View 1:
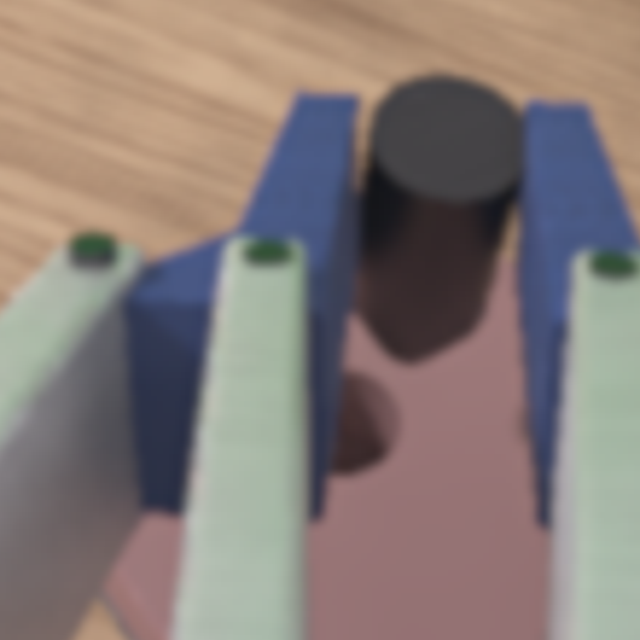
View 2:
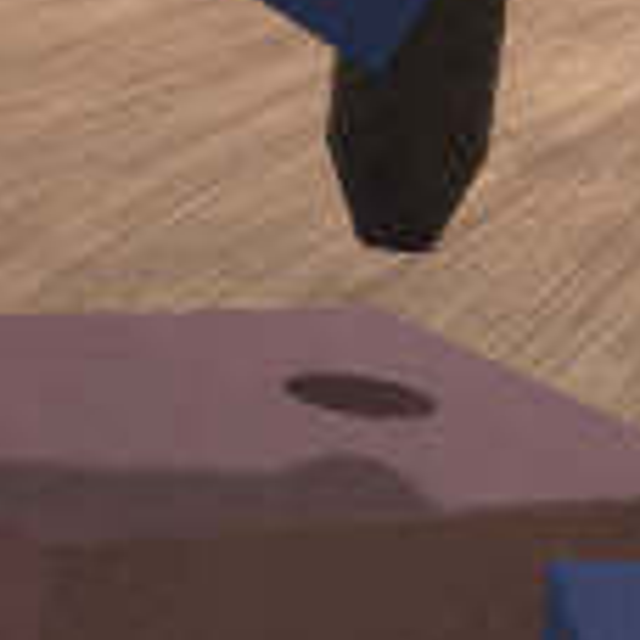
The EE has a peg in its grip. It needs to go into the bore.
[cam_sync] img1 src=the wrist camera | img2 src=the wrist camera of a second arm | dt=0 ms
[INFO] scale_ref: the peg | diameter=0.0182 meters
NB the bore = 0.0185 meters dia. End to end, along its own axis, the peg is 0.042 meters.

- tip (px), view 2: (395, 242)
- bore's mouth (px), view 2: (361, 395)
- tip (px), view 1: (409, 337)
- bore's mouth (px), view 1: (337, 421)
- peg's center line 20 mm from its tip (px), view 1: (427, 249)
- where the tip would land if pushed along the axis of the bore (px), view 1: (401, 416)
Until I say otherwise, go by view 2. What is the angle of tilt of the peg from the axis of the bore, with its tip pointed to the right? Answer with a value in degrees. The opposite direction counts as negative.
2
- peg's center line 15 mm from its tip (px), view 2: (411, 109)
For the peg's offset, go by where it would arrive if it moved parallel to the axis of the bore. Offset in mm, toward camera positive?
9.1 mm
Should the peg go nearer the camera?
No
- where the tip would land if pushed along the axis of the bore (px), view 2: (368, 417)
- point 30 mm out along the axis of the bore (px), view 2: (399, 143)
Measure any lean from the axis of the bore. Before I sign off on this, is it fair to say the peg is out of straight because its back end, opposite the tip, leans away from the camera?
No
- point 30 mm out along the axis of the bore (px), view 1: (341, 300)
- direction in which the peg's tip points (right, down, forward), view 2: [-0.09, 0.92, 0.37]
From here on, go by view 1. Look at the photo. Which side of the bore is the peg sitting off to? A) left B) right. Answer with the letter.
B
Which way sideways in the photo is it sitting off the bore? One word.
right
